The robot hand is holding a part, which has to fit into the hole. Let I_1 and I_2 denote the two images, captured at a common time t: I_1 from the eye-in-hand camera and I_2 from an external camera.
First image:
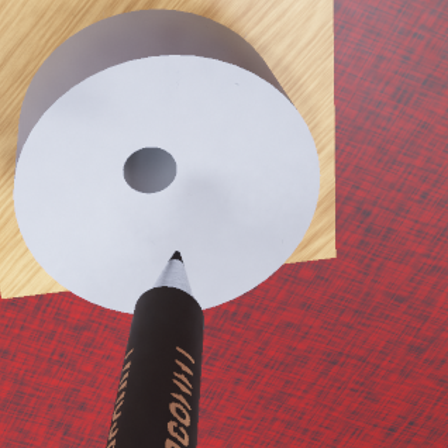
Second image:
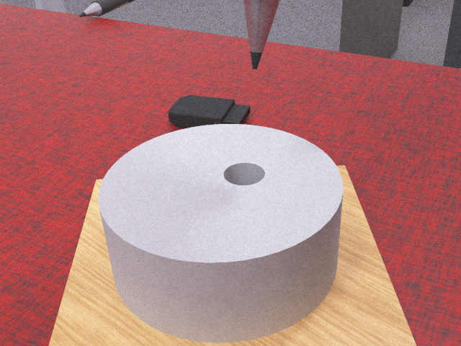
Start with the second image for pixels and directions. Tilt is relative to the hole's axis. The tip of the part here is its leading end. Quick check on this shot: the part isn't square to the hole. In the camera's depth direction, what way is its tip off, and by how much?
Toward the camera, 13°
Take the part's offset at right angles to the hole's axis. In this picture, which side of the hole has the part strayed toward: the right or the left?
It has strayed toward the right.
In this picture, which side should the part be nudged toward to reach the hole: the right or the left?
It should be nudged toward the left.
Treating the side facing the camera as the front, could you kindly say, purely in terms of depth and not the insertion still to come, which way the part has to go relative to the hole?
Toward the back
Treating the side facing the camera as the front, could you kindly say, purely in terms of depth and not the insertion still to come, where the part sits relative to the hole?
In front of it
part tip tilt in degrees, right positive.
-7
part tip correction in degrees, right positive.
7
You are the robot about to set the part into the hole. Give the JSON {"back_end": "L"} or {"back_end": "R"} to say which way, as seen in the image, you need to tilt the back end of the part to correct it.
{"back_end": "L"}
